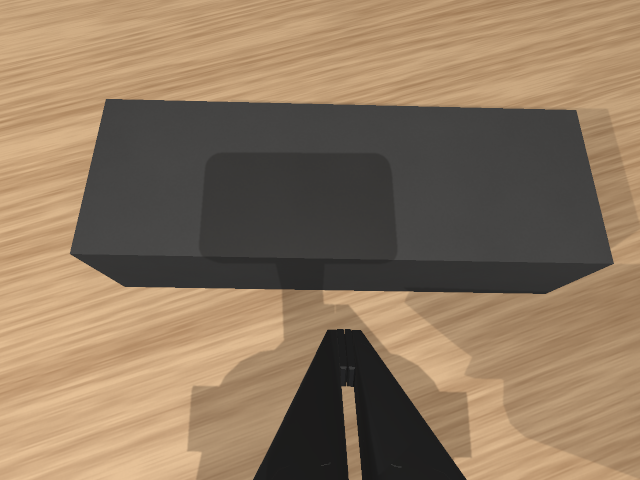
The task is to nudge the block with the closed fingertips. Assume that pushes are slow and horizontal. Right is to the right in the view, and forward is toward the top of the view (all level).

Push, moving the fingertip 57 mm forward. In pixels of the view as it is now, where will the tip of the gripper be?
(340, 178)

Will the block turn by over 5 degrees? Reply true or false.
false

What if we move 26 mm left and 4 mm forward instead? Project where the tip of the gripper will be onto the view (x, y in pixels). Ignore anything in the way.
(262, 324)

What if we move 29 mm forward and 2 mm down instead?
(341, 252)

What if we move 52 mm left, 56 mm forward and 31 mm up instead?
(171, 128)

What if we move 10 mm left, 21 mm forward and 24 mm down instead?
(311, 290)

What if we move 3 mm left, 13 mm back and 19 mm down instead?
(330, 382)
